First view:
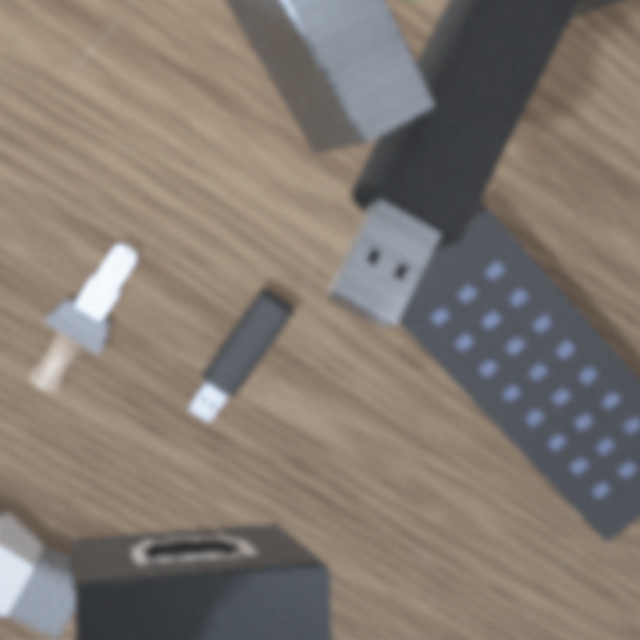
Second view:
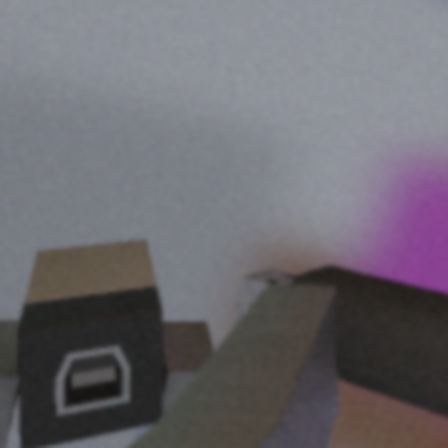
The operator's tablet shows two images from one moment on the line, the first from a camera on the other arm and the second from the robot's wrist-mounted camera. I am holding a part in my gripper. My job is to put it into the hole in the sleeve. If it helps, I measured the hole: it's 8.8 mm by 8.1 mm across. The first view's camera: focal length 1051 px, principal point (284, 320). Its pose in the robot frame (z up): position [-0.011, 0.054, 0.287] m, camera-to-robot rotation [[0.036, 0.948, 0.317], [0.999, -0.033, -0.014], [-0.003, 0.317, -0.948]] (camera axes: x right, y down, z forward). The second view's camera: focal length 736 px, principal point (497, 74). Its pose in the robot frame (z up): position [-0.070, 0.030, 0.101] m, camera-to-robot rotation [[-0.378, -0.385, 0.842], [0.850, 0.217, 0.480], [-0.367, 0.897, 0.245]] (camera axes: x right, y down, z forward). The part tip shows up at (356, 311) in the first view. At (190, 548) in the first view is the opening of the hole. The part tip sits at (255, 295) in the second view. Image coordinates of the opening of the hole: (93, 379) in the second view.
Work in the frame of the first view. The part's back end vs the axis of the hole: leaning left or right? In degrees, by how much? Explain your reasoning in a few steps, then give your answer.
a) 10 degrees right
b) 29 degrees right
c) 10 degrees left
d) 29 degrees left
Tip at (356, 311)
30 mm back along its center line: (469, 87)
If it were straight, that would be at (347, 50)
The difference has a component of 124.2 px right
At about 8.58 px/mm, that's 124.2 / 8.58 = 14.5 mm
Its back end leans asin(14.5 / 30) = 29° that way, so its tip points left
Final answer: b
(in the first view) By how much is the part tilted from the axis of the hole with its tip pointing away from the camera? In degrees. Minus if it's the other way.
-7
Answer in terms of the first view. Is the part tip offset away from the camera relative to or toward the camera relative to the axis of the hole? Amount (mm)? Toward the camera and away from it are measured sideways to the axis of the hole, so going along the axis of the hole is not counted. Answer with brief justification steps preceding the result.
The first view: tip at (356, 311), hole at (190, 548)
The second view: tip at (255, 295), hole at (93, 379)
Let g be the gap along the axis, d the offset away from the first view's camera, and s the offset to the right in the first view
s ≈ 17.8 mm
In the first view it looks 25.6 mm out along the axis: 0.98 g + 0.19 d - 0.02 s = 25.6
In the second view it looks -8.1 mm out along the axis: 0.4 g - 0.9 d + 0.18 s = -8.1
Solving: g = 22.1 mm, d = 22.4 mm
Final answer: 22.4 mm away
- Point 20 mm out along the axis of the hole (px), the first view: (183, 333)
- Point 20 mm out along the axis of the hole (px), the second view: (93, 438)
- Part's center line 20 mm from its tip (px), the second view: (352, 324)
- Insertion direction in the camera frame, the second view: [-0.48, -0.06, 0.88]
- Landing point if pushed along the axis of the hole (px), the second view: (232, 255)
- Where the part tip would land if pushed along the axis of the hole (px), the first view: (363, 503)
